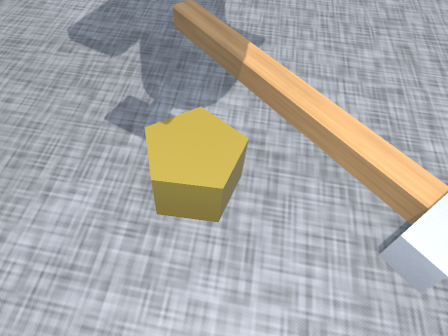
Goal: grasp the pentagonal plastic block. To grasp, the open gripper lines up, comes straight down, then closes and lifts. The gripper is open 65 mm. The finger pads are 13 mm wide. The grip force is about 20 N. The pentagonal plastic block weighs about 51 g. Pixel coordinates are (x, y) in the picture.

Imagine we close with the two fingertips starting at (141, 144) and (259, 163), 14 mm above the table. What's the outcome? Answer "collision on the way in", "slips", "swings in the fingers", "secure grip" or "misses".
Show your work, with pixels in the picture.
Way in: clear.
The fingers overlap it by 18 mm from their tips.
Width at the pads: 51 mm
Once gripped, the pads press on it head-on.
Weight: about 51 g
Center of mass: (193, 165), 10 mm horizontally from the middle of where it's gripped
The pads can hold that.
Answer: secure grip
